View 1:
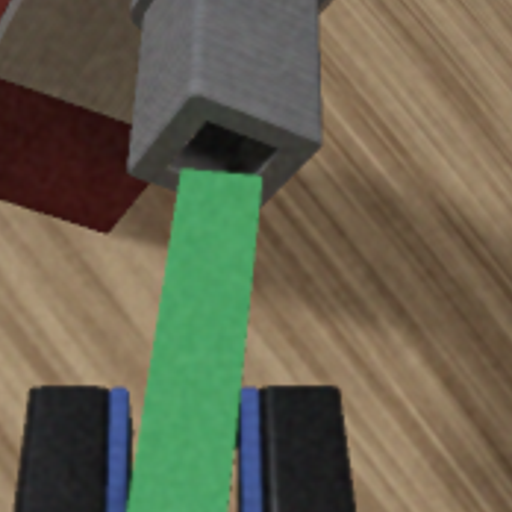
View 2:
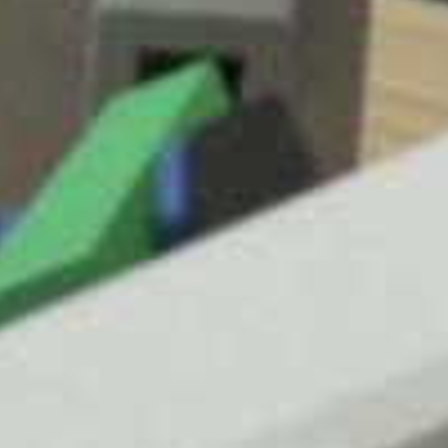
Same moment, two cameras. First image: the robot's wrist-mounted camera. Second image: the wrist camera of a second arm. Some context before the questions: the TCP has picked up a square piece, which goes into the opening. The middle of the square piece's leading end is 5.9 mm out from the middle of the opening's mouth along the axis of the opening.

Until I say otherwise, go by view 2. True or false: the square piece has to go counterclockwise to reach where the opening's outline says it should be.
False.
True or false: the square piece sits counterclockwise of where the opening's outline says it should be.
True.
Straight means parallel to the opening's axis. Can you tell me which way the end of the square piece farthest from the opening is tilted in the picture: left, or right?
Left
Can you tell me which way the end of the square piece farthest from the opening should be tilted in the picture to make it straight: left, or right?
Right
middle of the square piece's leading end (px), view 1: (220, 196)
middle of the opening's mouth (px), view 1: (223, 159)
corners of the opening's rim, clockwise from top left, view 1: (206, 123), (278, 151), (238, 193), (168, 168)
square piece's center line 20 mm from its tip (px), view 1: (204, 325)
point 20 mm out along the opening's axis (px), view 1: (217, 289)
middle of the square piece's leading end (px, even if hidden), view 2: (184, 126)
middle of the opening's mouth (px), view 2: (188, 107)
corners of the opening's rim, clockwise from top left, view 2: (136, 51), (246, 58), (239, 163), (130, 156)
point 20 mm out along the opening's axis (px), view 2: (175, 170)
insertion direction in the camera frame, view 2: [-0.06, -0.17, 0.98]
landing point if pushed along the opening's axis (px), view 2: (188, 109)
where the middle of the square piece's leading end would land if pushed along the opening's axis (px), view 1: (222, 160)
